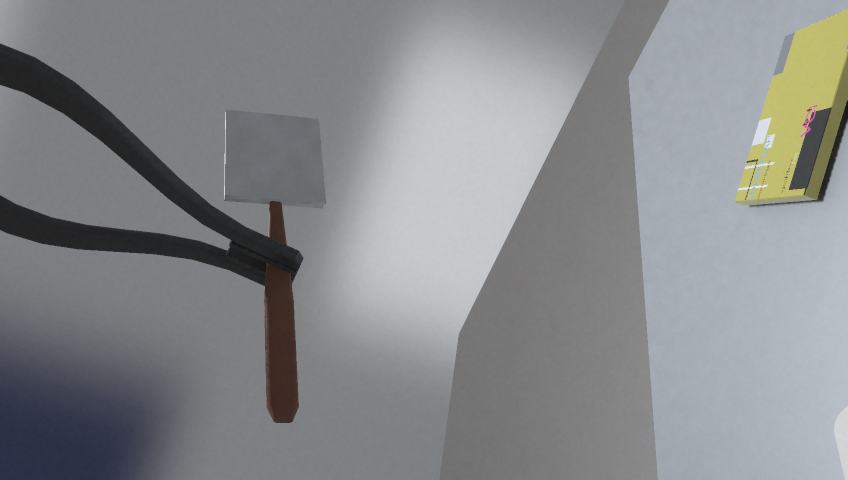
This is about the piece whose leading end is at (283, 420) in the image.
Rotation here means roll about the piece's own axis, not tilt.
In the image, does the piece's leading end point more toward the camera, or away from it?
toward
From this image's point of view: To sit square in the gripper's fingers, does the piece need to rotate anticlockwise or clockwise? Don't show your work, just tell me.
clockwise
